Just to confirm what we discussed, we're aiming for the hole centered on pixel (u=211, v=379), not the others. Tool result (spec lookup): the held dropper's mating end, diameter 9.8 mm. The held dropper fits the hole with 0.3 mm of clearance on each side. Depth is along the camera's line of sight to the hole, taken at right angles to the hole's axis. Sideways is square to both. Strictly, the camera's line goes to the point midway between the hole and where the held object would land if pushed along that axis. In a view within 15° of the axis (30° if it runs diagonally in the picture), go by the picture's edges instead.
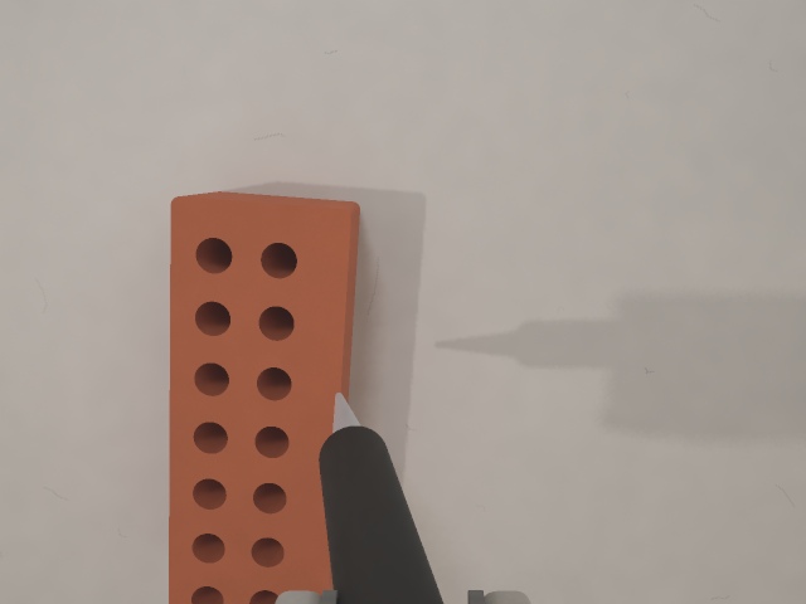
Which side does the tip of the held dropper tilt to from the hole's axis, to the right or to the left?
left

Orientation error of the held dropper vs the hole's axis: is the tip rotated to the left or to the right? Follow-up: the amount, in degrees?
left, 8.5 degrees
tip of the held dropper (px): (338, 395)
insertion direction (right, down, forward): [0.00, -0.20, 0.98]
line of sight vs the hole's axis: 24.2 degrees
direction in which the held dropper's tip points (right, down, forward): [-0.17, -0.20, 0.96]

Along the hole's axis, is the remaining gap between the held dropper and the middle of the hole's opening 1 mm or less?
no
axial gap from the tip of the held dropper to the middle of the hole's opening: 12.5 mm
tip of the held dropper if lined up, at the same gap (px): (198, 393)
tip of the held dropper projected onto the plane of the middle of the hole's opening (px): (342, 381)
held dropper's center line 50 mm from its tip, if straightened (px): (315, 479)
